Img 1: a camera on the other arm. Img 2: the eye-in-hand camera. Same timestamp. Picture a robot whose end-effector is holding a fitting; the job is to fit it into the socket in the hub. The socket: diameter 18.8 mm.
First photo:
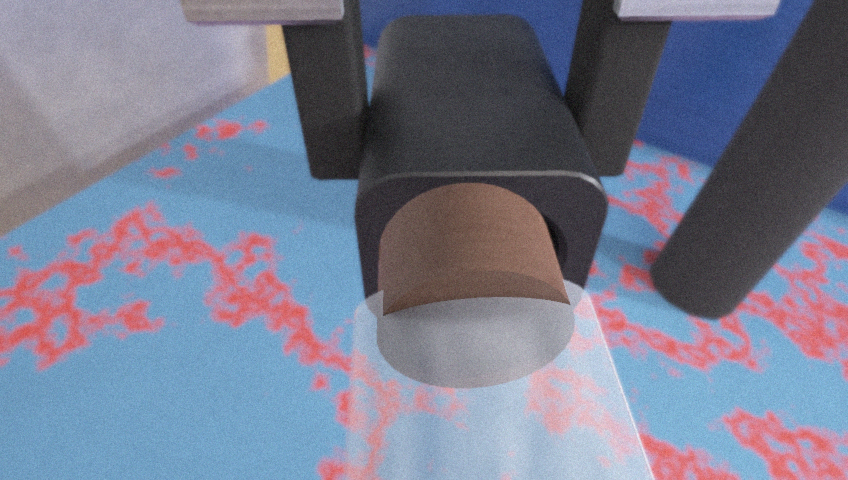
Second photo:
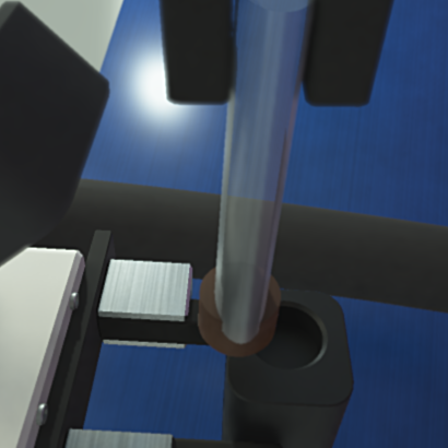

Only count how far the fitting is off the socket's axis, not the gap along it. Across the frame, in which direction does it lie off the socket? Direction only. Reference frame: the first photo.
left
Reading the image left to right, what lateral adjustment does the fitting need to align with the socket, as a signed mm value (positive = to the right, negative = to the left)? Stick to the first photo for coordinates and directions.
+4 mm
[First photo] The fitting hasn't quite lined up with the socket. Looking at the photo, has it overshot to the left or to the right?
It has overshot to the left.
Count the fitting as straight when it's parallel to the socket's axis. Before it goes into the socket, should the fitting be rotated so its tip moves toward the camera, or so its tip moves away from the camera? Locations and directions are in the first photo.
It should be rotated so its tip moves away from the camera.
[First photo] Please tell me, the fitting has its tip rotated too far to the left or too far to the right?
Too far to the left.
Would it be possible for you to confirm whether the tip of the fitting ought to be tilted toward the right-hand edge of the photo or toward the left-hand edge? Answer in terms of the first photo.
It ought to be tilted toward the right-hand edge.
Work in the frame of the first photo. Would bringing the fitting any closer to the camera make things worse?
Yes
